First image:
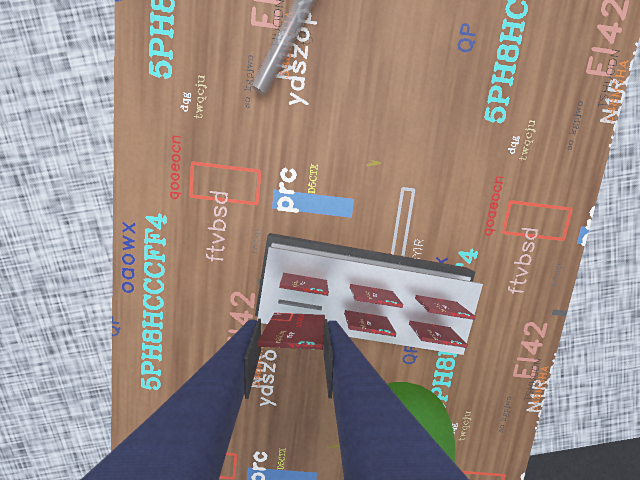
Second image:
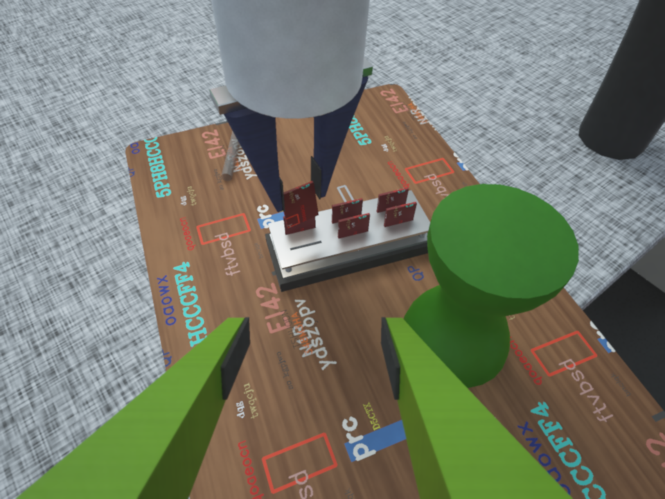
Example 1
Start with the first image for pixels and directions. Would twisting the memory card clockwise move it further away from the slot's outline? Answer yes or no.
No

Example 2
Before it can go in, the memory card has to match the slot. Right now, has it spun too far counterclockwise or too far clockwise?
counterclockwise

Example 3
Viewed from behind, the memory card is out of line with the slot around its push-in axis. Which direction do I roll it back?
Clockwise

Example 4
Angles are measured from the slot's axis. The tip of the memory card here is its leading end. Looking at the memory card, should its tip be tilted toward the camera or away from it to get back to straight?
toward

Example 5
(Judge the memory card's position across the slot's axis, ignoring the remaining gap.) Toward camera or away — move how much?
4.1 mm away from the camera.

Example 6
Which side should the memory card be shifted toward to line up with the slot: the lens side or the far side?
the far side

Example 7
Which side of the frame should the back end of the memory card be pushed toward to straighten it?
Right

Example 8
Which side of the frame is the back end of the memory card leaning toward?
Left
